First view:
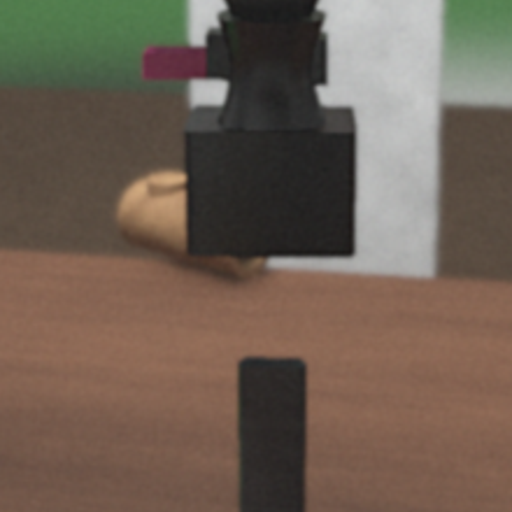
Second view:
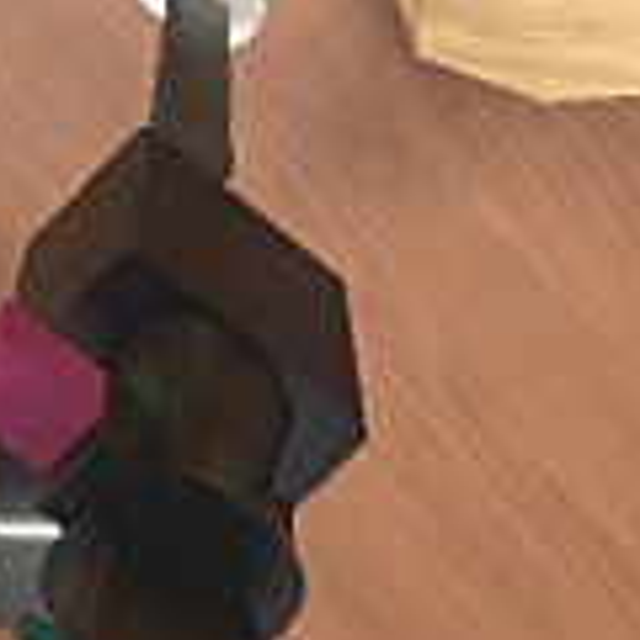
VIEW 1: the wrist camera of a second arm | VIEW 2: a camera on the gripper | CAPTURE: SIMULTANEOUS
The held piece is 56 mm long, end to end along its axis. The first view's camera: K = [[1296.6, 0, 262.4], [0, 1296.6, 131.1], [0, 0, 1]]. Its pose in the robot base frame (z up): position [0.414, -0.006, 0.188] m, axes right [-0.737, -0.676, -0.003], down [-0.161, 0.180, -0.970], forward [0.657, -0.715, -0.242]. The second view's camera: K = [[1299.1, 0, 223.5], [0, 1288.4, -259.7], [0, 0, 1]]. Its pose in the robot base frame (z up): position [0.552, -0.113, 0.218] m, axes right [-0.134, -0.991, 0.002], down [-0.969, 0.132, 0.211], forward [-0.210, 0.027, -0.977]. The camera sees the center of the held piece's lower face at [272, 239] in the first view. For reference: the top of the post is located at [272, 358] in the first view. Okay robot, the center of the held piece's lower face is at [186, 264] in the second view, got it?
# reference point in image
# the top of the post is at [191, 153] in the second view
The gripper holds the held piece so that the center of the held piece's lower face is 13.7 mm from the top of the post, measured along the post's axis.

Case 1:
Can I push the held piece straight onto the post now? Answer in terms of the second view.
Yes. It's lined up and straight, so push it straight on.

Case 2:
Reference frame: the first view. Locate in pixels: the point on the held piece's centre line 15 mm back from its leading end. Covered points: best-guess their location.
[271, 102]

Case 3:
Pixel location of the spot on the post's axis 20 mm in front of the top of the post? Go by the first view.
[271, 183]

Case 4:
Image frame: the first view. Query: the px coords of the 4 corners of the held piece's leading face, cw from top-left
[195, 221], [352, 222], [356, 259], [185, 258]

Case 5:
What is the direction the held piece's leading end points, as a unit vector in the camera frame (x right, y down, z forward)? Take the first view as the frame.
[0.00, 0.97, 0.24]

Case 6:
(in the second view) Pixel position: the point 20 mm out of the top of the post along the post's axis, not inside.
[183, 329]

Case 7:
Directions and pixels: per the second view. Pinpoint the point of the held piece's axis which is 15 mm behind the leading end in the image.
[179, 436]

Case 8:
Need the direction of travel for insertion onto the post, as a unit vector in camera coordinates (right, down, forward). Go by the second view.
[0.00, -0.21, 0.98]

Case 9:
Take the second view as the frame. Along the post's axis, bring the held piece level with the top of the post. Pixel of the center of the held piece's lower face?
[191, 153]

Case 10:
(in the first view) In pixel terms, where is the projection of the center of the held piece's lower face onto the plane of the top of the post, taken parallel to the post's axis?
[272, 358]

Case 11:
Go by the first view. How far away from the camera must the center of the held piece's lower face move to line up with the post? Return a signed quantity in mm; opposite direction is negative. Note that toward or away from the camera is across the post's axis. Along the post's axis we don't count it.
0.0
